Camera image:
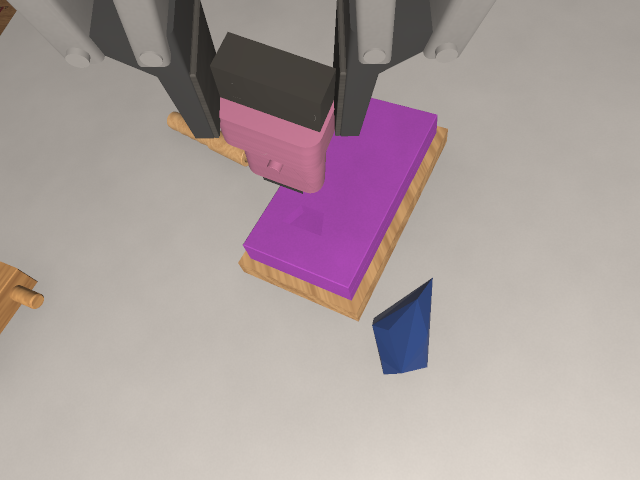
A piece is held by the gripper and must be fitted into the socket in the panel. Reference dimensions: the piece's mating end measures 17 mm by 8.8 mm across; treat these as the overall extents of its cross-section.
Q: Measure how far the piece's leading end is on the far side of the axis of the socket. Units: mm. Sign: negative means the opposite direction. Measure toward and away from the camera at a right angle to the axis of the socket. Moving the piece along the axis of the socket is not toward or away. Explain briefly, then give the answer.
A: Tip at [287, 177], socket at [306, 218]
Gap along the axis ≈ 22.7 mm
Pushed straight in, it lands at [298, 208]
Its miss has a component of 12.3 px further from the camera
Scale that way ≈ 1.89 px/mm
Offset = 12.3 / 1.89 = 6.5 mm
Final answer: 6.5
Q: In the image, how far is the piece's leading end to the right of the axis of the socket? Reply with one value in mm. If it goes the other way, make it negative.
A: -2.0
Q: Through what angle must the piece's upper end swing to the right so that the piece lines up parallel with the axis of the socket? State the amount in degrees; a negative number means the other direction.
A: -5
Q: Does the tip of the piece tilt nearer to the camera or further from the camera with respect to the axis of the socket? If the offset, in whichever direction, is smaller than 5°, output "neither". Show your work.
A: If it were straight, the piece would be seen about 39° from end-on
It's seen about 24° from end-on
Its upper end leans 39 - 24 = 15° nearer to the camera, so its tip points further from the camera
Final answer: Further
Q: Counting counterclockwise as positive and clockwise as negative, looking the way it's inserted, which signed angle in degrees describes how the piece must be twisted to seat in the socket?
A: -5°
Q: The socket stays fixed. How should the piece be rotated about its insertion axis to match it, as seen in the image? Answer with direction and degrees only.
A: clockwise 5 degrees
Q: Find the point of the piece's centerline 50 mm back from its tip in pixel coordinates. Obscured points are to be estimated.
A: [278, 111]
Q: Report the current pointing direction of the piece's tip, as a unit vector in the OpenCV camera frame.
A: [-0.01, 0.28, 0.96]
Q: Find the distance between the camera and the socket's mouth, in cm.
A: 21.4 cm
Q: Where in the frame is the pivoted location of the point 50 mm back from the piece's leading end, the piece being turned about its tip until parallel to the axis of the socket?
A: [253, 83]
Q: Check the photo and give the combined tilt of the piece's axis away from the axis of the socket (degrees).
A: 16°
